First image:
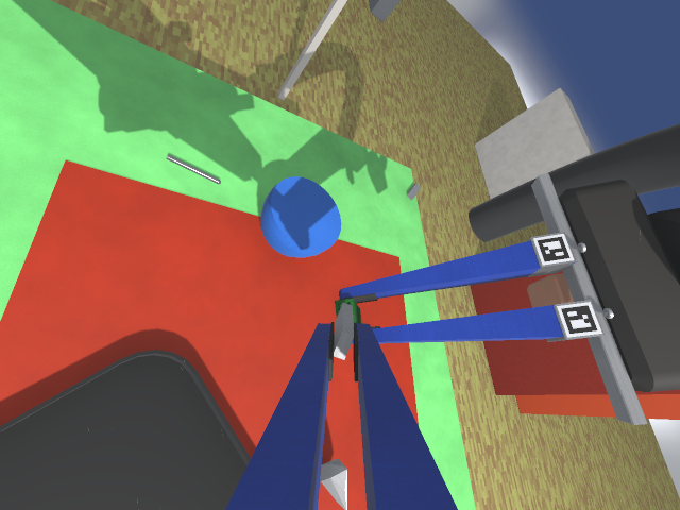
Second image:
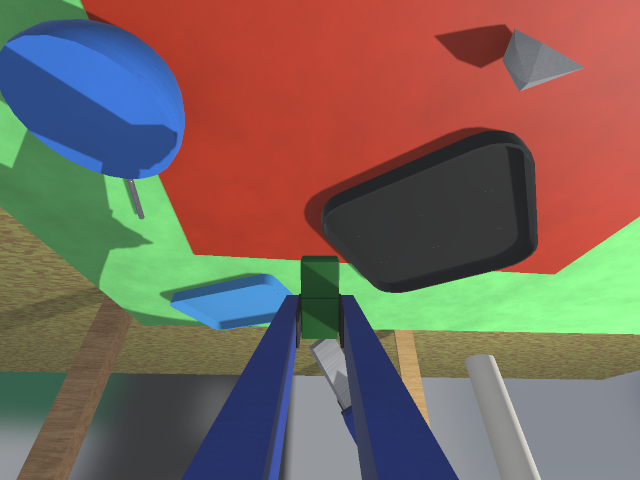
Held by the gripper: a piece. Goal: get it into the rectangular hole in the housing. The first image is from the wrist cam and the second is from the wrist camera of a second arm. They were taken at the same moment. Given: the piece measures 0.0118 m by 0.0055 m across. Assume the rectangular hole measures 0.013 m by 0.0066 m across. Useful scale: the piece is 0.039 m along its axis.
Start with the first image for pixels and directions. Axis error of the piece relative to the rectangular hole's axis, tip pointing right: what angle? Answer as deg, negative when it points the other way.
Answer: -8

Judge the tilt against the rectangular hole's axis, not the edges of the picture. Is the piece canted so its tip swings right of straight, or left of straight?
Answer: Left

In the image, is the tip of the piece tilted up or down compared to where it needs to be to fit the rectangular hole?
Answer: up

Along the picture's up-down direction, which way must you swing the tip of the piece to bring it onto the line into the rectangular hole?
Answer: Downward

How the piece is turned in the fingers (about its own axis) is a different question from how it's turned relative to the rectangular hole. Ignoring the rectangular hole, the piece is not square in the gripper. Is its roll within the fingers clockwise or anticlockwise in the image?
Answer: Clockwise

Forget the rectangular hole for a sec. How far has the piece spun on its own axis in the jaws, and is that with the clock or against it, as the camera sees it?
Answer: 20 degrees with the clock

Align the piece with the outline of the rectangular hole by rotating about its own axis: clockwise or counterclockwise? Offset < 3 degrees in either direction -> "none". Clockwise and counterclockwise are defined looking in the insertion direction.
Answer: Counterclockwise

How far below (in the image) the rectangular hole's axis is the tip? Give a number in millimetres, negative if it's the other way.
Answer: 0
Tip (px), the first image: (343, 313)
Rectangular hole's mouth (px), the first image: (345, 313)
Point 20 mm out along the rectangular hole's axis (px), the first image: (338, 308)
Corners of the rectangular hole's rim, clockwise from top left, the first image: (338, 303), (349, 301), (352, 325), (340, 326)
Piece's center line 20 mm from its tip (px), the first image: (343, 327)
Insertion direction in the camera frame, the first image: [0.17, 0.32, 0.93]
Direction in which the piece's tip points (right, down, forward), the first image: [0.02, -0.16, 0.99]
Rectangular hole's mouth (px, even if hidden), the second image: (320, 333)
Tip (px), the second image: (320, 340)
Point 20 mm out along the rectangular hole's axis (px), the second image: (320, 372)
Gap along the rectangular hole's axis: 4 mm
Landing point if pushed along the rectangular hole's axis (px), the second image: (320, 333)
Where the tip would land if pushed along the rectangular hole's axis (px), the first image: (344, 314)
